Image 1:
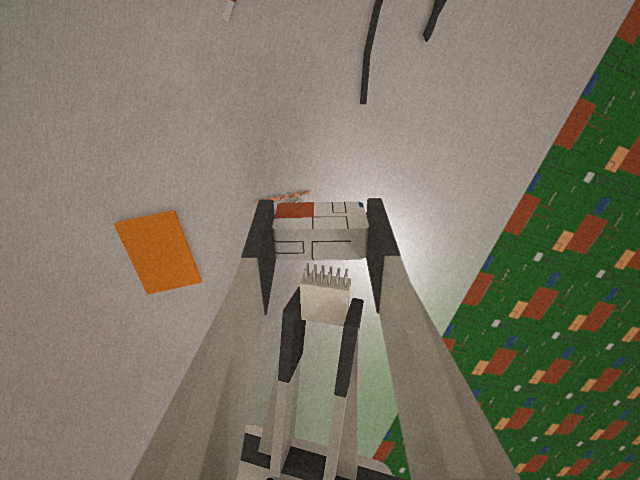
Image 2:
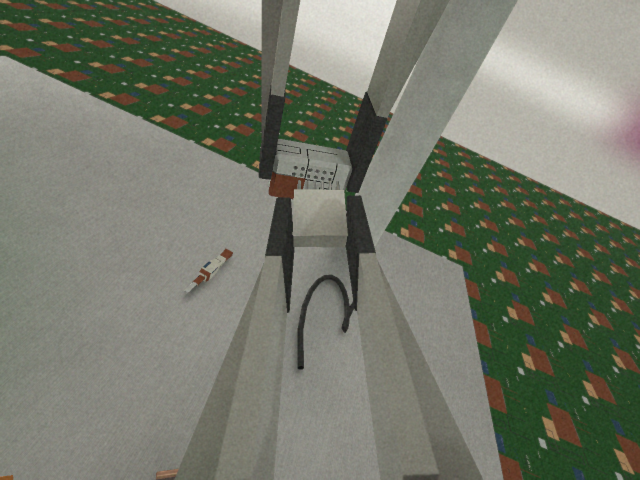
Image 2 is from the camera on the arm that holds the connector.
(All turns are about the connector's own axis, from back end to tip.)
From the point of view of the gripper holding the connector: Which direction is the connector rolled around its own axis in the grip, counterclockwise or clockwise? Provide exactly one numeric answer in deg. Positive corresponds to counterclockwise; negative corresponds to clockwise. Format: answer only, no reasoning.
-4

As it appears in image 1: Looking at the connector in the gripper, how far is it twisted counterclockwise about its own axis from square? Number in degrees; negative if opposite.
4

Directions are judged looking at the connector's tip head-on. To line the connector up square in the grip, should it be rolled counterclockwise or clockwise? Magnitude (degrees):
clockwise, 4 deg
